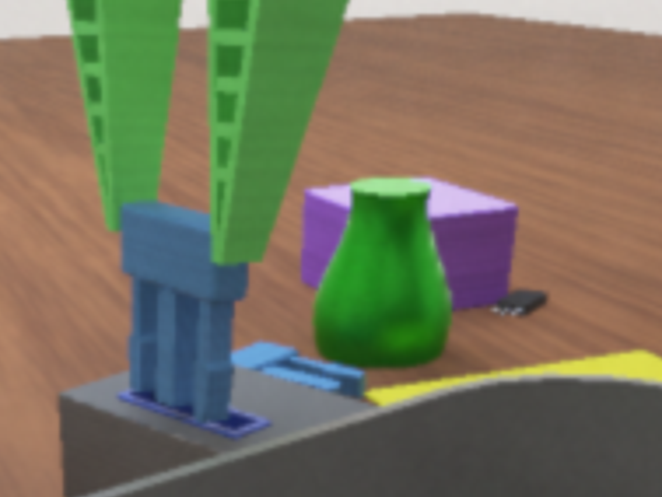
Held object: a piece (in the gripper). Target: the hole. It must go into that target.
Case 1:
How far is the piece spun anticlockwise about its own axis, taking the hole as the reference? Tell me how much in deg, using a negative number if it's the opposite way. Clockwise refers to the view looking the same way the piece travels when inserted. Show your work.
Across its bottom, its midline runs from (164, 405) to (190, 400)
Matched to the hole, that would run from (165, 406) to (188, 400)
So it's rolled about 11° clockwise
=> -11

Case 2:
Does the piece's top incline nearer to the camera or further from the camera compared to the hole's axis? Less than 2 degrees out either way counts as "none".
further

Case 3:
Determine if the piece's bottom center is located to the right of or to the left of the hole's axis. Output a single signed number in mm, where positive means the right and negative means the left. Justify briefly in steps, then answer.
Bottom at (177, 403), hole at (191, 407)
Gap along the axis ≈ 2.1 mm
Pushed straight in, it lands at (177, 411)
Its miss has a component of 14.0 px to the left
Scale that way ≈ 4.2 px/mm
Offset = 14.0 / 4.2 = 3.3 mm
=> -3.3
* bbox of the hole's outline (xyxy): [126, 385, 261, 431]
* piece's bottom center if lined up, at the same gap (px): (191, 398)
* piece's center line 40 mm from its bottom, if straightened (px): (175, 228)
